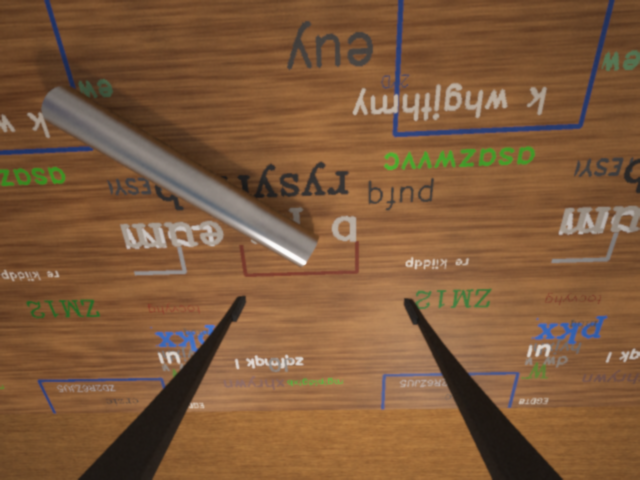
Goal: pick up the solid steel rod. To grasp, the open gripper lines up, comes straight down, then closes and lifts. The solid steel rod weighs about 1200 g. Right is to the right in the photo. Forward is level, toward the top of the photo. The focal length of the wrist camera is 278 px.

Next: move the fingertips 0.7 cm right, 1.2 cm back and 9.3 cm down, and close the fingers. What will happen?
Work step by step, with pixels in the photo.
Open fingertips: (284, 252) and (381, 253)
Their height above the table: 1.6 cm
Way in: a finger hits the solid steel rod at (282, 255).
Answer: A finger hits the solid steel rod on the way in.

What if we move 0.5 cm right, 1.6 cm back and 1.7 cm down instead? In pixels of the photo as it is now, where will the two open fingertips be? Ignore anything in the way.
(264, 306) and (400, 308)

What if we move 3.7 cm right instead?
(317, 299) and (476, 301)
